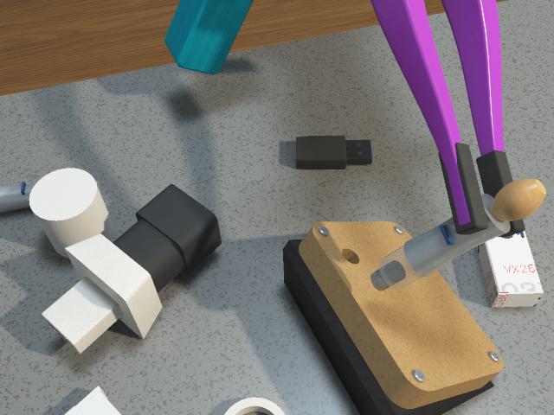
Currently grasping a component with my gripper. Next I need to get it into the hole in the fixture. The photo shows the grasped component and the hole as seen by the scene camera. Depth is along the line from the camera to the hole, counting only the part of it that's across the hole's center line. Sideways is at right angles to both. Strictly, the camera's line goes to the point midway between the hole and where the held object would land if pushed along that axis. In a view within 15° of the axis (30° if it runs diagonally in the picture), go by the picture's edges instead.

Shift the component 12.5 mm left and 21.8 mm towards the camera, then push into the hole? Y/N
No. That move goes the wrong way. Swing the component's back end 16° left and 2° away from the camera, pivoting on its tip. Move the component 12.5 mm left and 21.8 mm away from the camera. Then slide it straight in.
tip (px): (377,281)
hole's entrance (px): (350,256)
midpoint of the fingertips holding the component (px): (492,232)
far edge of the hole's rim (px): (354,252)
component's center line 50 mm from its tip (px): (509,204)
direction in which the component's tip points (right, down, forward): [-0.63, 0.50, 0.60]
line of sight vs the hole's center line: 57°
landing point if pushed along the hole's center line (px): (356,306)
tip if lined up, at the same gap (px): (369,232)
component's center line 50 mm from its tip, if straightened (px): (475,167)
